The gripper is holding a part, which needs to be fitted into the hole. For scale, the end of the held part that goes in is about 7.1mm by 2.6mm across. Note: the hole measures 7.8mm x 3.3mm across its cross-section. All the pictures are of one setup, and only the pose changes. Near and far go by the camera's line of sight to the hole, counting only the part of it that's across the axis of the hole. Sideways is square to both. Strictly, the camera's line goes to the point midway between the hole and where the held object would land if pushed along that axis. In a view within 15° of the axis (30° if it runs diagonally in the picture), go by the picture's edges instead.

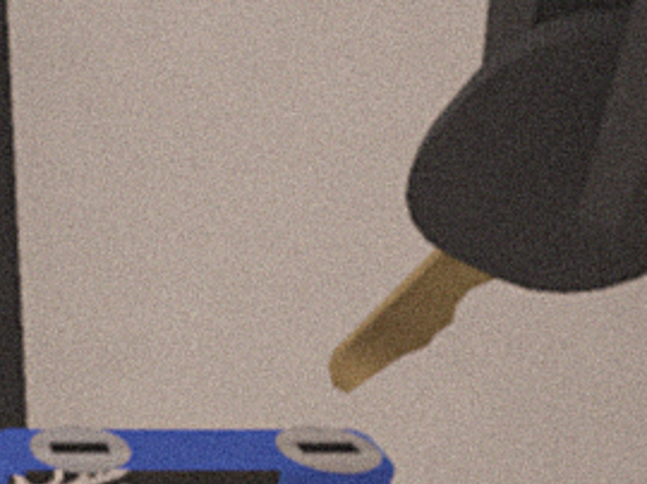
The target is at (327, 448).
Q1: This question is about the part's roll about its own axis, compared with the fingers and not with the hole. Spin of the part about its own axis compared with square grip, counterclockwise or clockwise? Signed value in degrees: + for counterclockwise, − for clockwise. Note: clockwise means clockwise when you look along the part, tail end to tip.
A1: -22
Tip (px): (342, 382)

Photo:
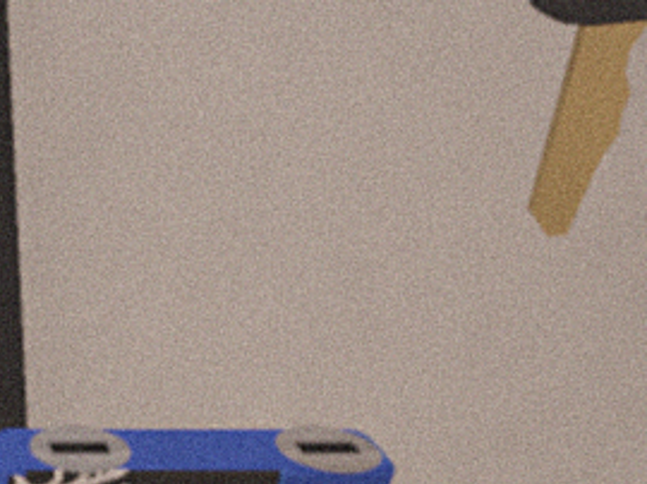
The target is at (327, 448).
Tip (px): (554, 232)

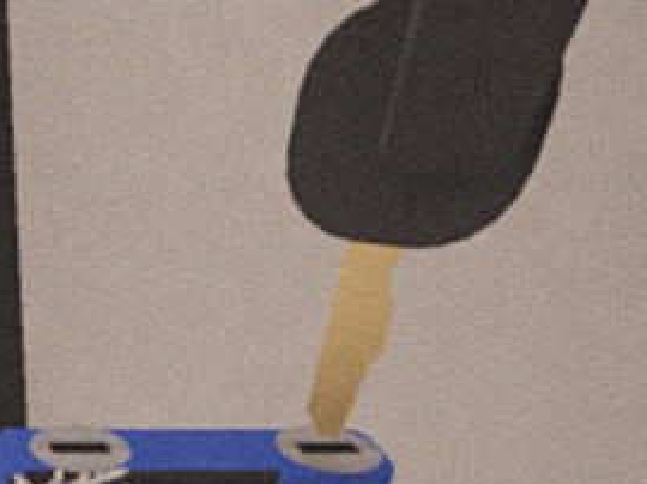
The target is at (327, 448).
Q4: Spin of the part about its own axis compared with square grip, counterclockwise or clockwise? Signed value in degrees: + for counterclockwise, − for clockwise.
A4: -14
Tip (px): (331, 434)

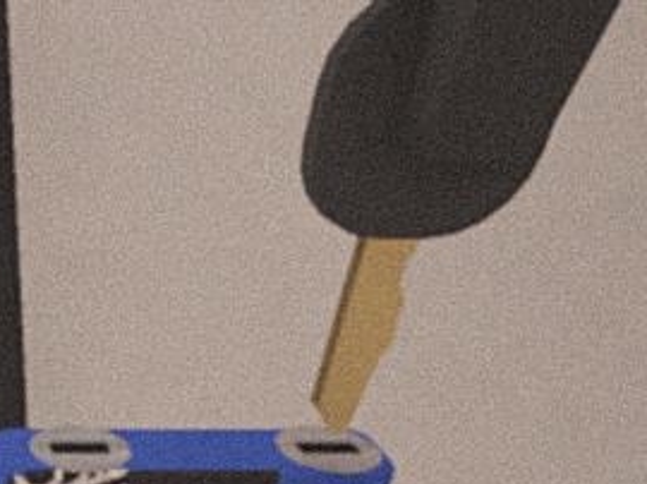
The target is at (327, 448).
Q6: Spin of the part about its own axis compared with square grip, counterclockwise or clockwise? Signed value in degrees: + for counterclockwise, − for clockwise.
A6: 0
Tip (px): (334, 426)

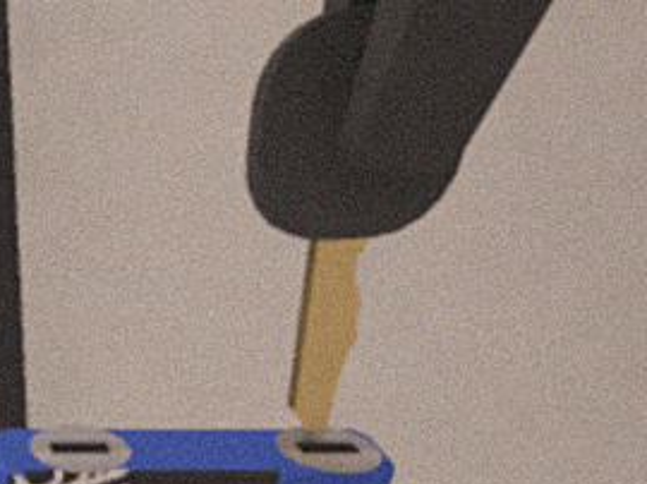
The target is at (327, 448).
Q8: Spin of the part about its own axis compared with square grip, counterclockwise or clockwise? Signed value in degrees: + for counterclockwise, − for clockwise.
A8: 3
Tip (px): (313, 427)

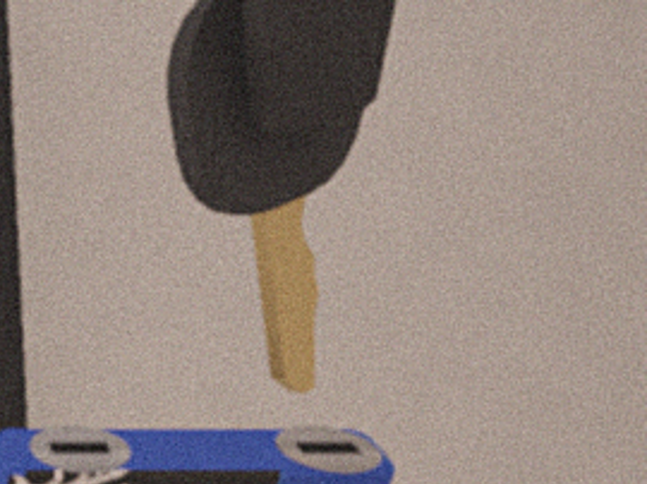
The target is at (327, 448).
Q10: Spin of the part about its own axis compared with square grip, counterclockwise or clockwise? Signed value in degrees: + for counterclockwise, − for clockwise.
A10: 26
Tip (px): (301, 389)

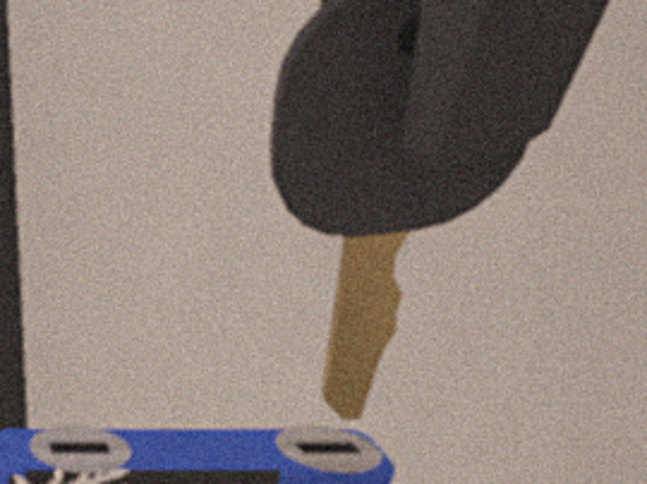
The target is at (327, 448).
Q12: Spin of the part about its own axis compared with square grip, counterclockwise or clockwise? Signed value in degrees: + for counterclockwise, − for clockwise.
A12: -23
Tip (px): (349, 414)
